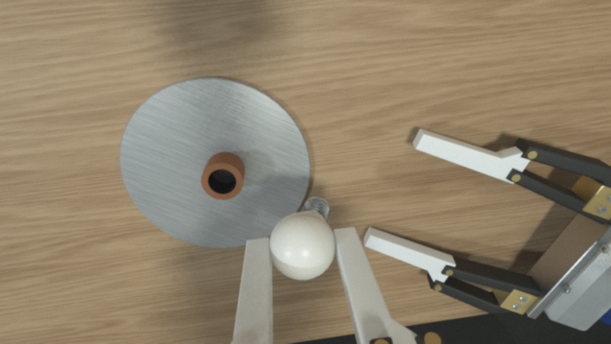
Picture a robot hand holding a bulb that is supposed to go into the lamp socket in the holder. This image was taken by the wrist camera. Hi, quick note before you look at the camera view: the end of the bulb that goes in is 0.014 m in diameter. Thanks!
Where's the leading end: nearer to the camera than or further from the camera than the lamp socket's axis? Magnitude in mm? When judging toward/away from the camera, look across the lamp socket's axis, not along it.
2.2 mm further

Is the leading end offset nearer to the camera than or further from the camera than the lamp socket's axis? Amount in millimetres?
2.2 mm further

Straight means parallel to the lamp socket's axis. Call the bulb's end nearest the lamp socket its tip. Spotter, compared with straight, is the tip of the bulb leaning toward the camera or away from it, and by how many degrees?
Toward the camera, 3°

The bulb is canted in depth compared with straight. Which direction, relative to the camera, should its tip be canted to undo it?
Away from the camera

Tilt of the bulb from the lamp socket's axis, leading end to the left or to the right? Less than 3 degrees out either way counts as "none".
right

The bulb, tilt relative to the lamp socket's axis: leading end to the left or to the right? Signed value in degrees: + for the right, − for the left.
+19

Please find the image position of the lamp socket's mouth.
(222, 181)

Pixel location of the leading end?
(317, 207)

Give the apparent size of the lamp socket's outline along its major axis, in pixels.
29

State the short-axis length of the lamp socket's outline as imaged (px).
25

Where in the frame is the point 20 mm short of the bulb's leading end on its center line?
(308, 230)

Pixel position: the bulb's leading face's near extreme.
(318, 196)

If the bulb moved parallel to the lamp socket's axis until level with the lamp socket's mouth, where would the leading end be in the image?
(312, 187)
